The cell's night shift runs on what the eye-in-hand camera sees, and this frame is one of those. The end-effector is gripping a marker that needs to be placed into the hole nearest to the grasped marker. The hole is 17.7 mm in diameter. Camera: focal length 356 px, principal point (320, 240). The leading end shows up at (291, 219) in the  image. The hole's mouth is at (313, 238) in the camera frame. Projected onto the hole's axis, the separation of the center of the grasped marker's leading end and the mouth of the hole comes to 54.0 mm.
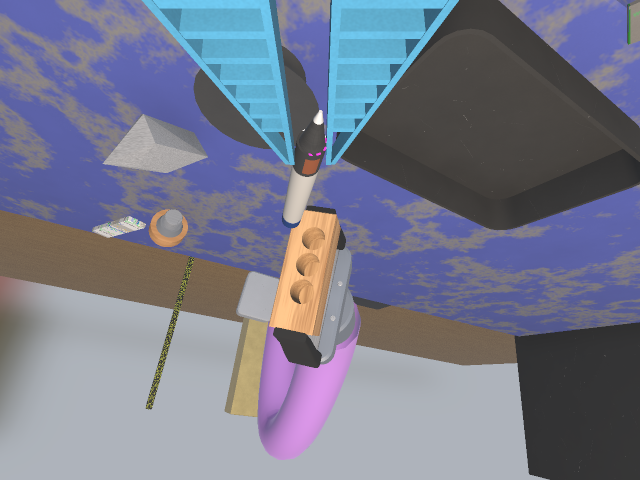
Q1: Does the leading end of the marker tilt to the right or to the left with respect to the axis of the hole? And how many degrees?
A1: left, 18°
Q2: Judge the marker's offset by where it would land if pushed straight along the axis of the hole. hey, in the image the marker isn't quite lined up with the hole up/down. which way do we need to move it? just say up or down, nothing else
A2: up
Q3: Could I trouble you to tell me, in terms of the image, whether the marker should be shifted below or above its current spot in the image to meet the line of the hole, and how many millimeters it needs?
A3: Above, 3.5 mm
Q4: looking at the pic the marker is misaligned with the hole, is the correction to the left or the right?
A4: to the right
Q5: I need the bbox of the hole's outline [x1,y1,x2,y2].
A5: [301, 227, 325, 249]
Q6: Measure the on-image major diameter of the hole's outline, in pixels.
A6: 24 px
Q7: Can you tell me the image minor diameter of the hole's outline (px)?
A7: 22 px
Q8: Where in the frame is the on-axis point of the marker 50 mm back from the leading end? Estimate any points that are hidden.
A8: (300, 186)
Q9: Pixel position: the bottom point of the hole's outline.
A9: (313, 249)
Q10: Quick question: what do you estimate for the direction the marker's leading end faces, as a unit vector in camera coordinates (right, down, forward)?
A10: [-0.16, 0.26, 0.95]
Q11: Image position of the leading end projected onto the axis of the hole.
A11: (299, 214)
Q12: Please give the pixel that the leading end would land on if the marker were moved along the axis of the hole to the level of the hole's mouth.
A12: (306, 243)
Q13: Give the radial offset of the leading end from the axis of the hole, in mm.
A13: 6.0 mm
